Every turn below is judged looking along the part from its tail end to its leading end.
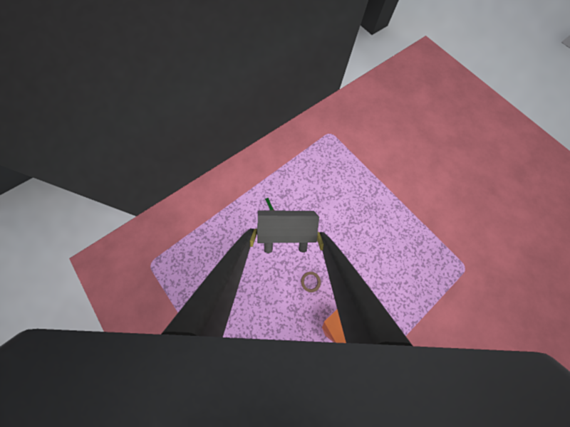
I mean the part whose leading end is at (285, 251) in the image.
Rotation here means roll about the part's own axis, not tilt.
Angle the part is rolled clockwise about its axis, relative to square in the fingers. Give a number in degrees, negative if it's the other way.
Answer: -8
